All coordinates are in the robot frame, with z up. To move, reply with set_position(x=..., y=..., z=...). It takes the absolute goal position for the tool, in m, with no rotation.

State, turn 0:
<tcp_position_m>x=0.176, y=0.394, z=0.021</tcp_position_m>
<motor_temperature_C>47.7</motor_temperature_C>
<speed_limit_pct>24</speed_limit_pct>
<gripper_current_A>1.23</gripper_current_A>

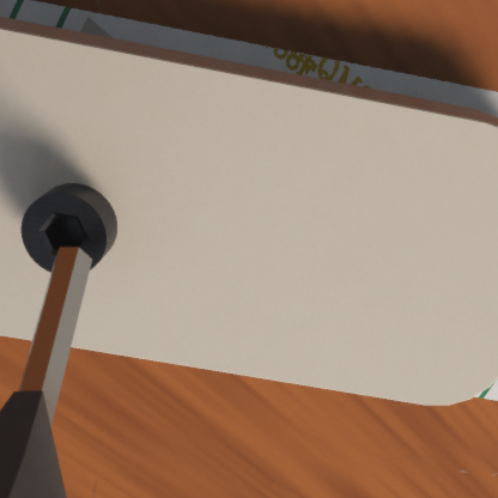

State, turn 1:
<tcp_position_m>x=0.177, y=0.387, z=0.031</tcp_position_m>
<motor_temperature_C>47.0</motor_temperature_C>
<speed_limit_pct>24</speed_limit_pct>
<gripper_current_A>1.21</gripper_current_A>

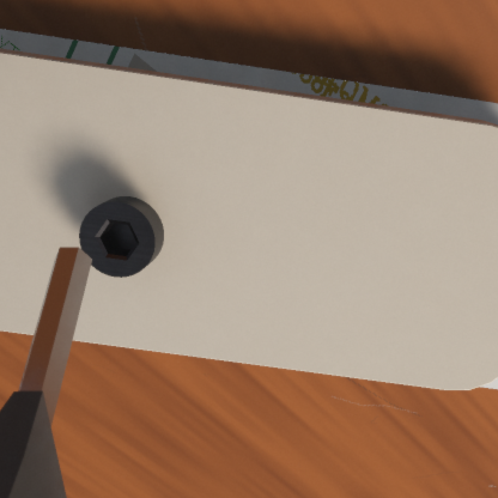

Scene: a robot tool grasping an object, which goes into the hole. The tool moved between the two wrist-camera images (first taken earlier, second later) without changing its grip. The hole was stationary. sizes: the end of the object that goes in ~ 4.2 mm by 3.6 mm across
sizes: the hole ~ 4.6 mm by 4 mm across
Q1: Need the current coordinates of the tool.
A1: x=0.177, y=0.387, z=0.031
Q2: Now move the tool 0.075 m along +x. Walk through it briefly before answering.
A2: Now at x=0.177, y=0.387, z=0.031
Move by x=0.075, y=0.000, z=0.000
x: 0.177 + 0.075 = 0.252
y: 0.387 + 0.000 = 0.387
z: 0.031 + 0.000 = 0.031
=> set_position(x=0.252, y=0.387, z=0.031)
